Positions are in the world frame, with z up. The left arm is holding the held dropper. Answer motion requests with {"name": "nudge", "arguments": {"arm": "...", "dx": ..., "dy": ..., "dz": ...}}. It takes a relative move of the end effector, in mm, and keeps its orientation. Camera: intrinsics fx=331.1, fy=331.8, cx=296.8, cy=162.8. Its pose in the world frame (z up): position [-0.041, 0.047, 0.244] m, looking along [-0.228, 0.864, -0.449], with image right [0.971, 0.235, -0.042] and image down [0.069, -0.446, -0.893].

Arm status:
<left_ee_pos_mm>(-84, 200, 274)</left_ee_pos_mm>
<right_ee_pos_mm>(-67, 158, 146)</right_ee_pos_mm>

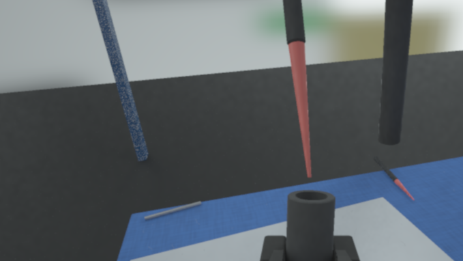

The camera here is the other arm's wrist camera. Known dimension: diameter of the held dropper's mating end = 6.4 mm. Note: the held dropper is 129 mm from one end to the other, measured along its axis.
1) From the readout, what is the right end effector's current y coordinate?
158
